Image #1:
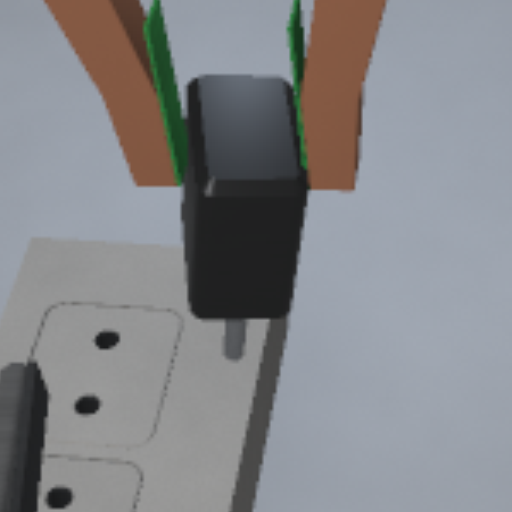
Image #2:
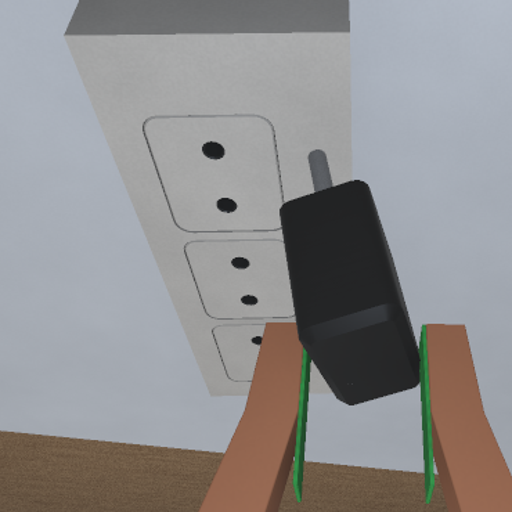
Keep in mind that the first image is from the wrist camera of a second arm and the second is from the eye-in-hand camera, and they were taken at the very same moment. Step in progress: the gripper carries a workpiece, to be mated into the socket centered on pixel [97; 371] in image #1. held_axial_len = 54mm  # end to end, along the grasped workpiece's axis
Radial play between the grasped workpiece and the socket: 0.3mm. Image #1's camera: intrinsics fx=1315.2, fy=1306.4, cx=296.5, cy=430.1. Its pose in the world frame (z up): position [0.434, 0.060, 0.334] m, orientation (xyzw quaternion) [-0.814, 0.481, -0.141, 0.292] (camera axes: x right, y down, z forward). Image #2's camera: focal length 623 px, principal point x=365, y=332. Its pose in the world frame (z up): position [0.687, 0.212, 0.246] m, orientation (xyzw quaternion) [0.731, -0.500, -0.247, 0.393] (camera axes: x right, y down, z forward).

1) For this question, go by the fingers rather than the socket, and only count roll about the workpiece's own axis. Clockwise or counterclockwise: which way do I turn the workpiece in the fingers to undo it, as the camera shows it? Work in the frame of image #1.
clockwise
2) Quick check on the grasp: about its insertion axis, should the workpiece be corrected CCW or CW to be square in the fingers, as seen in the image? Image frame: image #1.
CW
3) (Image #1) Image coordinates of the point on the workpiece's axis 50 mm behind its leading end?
x=245, y=142
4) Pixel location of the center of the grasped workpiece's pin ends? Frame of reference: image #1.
x=229, y=320
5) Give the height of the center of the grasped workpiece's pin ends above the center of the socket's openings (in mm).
11.3 mm
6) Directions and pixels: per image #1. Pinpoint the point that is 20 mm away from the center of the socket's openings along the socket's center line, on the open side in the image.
x=81, y=309
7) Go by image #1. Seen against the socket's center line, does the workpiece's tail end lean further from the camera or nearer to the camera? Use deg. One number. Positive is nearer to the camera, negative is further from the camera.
3
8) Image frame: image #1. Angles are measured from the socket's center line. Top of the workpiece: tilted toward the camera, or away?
Toward
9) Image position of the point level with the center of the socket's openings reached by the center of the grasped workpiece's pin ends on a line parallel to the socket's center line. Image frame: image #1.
x=234, y=354
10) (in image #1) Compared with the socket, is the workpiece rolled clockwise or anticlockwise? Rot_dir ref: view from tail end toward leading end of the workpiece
Anticlockwise
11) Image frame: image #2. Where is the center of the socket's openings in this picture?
x=220, y=179
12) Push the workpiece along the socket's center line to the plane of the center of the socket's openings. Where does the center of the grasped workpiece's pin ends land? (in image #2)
x=328, y=154
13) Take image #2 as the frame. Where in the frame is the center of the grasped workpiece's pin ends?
x=328, y=184
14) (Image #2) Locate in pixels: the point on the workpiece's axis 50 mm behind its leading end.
x=365, y=350
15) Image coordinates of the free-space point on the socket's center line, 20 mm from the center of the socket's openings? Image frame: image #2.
x=212, y=233
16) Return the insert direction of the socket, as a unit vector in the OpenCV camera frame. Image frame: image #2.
[-0.03, -0.82, 0.57]
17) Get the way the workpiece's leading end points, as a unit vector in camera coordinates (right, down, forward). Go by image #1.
[-0.10, 0.59, 0.80]
